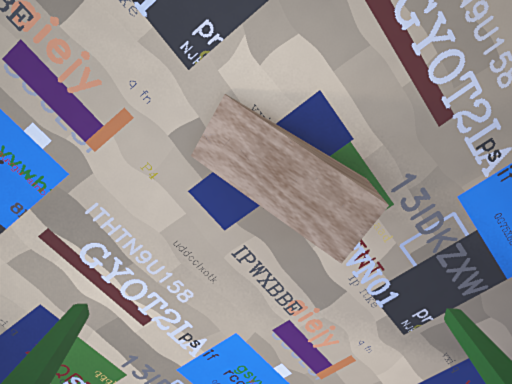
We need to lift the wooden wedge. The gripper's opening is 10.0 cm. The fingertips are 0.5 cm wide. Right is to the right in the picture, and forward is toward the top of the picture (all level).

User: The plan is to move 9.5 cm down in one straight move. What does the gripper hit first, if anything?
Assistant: Nothing
